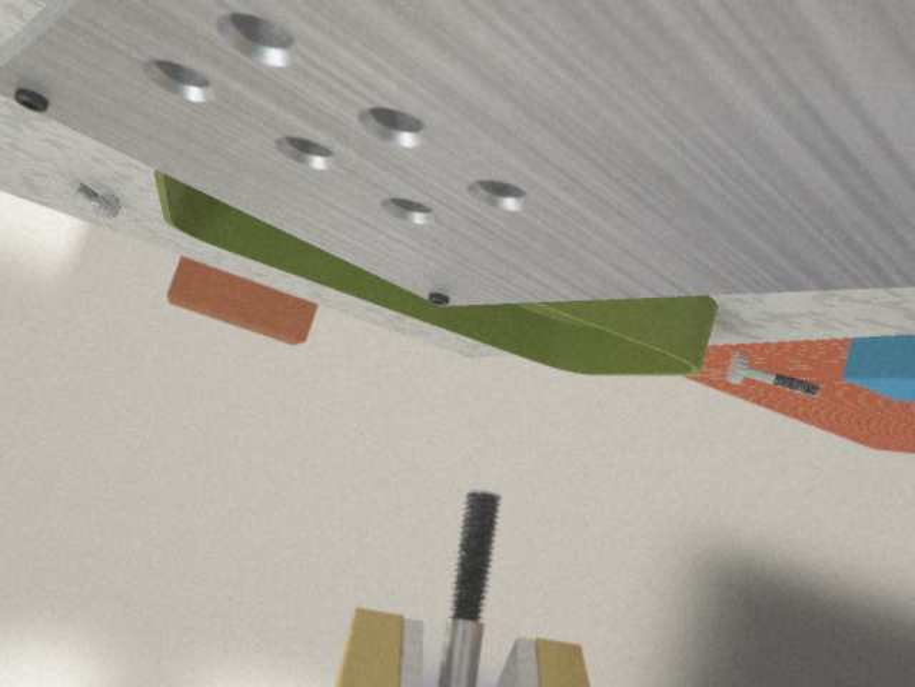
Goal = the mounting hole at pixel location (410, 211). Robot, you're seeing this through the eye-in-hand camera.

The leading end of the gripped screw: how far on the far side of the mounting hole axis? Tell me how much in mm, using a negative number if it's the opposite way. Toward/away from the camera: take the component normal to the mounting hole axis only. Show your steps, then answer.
Tip at (483, 493), mounting hole at (410, 211)
Gap along the axis ≈ 37.9 mm
Pushed straight in, it lands at (543, 232)
Its miss has a component of 11.5 px nearer to the camera
Scale that way ≈ 2.41 px/mm
Offset = 11.5 / 2.41 = 4.8 mm
Answer: -4.8
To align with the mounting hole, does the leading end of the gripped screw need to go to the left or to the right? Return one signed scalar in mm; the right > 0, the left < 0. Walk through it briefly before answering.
Tip at (483, 493), mounting hole at (410, 211)
Gap along the axis ≈ 37.9 mm
Pushed straight in, it lands at (543, 232)
Its miss has a component of 134.2 px to the right
Scale that way ≈ 6.84 px/mm
Offset = 134.2 / 6.84 = 19.6 mm
Answer: -19.6
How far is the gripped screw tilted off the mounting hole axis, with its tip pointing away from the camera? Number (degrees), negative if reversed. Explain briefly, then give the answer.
If it were straight, the gripped screw would be seen about 88° from end-on
It's seen about 80° from end-on
Its back end leans 88 - 80 = 8° nearer to the camera, so its tip points further from the camera
Answer: 8
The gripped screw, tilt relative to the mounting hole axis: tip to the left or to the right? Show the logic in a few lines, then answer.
Tip at (483, 493)
20 mm back along its center line: (461, 650)
If it were straight, that would be at (449, 646)
The difference has a component of 10.8 px to the right
At about 7.84 px/mm, that's 10.8 / 7.84 = 1.4 mm
Its back end leans asin(1.4 / 20) = 4° that way, so its tip points to the left
Answer: Left
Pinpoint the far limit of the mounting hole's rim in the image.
(409, 218)
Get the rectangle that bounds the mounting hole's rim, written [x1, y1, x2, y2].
[388, 201, 431, 220]
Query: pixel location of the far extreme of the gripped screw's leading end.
(481, 496)
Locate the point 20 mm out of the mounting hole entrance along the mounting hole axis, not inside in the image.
(376, 339)
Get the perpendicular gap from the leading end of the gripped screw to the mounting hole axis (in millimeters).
20.2 mm
